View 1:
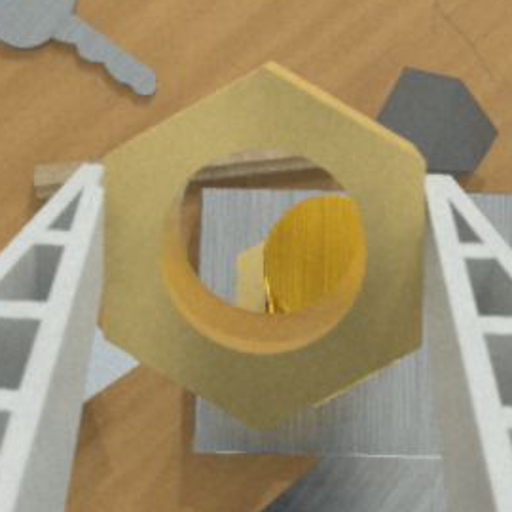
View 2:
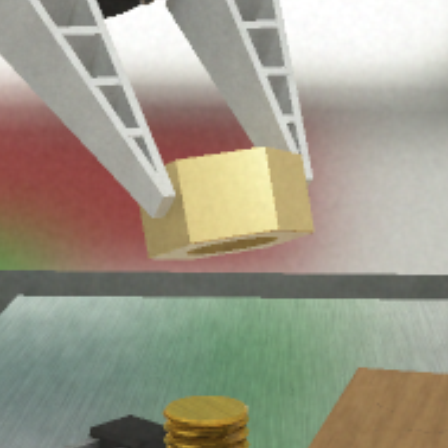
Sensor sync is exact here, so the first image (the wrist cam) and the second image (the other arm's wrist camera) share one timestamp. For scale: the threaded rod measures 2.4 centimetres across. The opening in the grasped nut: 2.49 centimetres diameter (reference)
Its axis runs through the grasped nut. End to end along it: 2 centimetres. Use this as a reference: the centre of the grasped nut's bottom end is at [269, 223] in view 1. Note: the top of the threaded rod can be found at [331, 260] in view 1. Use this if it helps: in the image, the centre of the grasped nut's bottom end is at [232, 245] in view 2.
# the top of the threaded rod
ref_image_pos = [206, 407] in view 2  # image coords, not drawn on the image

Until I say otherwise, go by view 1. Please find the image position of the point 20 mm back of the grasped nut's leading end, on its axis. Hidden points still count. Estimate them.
[262, 250]
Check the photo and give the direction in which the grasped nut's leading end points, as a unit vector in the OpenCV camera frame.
[0.06, -0.06, 1.00]
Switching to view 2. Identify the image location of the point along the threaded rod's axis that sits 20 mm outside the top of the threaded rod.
[204, 336]
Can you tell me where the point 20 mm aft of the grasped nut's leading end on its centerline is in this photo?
[218, 168]
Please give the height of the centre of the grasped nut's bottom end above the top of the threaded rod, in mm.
42.6 mm
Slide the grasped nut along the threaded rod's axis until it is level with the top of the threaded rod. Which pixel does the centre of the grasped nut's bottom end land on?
[234, 400]
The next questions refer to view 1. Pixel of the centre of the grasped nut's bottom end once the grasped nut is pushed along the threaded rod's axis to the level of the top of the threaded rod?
[273, 264]
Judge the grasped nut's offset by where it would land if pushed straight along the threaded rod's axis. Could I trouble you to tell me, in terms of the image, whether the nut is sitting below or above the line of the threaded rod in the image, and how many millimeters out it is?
Below, 0.6 mm
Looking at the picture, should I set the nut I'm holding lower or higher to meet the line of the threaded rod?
higher
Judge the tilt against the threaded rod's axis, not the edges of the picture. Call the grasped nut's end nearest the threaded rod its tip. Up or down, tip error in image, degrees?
Up 19°
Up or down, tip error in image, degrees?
Up 19°
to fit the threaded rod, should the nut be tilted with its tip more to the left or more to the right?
left
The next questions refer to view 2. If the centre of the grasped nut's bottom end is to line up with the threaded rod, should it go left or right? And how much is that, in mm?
left, 7.9 mm
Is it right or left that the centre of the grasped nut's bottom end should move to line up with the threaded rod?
left
